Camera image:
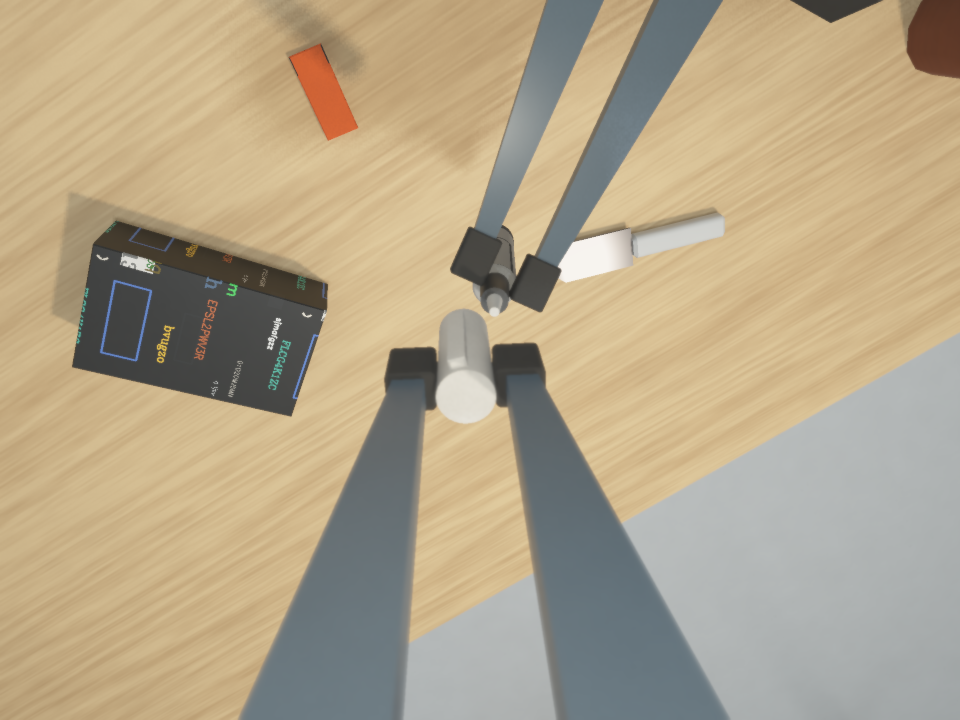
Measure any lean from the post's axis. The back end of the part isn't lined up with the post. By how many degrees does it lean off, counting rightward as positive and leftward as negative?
+3.6°
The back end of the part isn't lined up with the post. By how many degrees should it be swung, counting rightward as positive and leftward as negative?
-3.6°
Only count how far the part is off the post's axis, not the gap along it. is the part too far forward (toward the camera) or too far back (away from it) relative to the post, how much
too far back, 1 mm
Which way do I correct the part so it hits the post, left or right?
right
